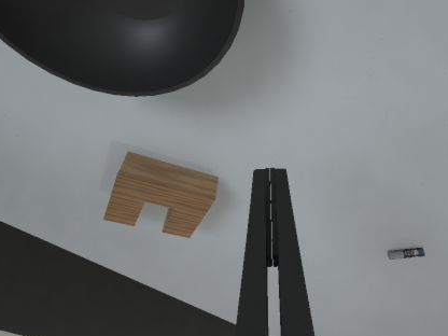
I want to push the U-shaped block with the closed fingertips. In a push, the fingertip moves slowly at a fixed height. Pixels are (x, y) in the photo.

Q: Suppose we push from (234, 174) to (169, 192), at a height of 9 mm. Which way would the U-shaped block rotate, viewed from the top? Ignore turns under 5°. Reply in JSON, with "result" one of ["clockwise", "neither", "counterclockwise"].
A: {"result": "clockwise"}
